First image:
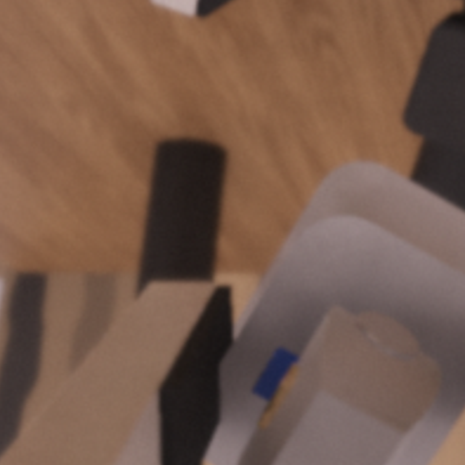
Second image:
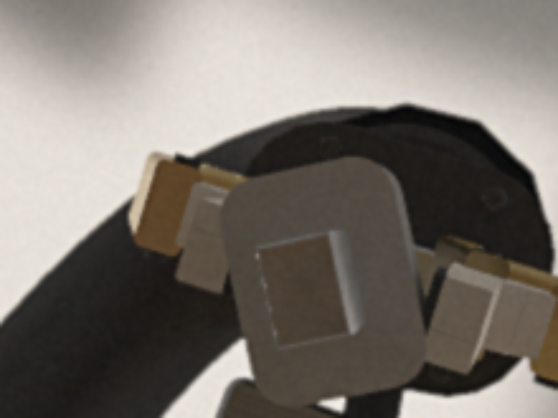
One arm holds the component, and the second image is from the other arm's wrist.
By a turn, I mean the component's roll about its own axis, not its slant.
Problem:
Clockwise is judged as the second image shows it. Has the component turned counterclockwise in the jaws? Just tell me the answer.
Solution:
yes

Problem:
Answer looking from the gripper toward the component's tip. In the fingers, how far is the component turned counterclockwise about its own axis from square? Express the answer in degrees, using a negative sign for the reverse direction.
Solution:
-30

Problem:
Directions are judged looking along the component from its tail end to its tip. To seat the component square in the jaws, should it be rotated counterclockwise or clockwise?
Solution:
counterclockwise

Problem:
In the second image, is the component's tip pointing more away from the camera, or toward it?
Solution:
toward
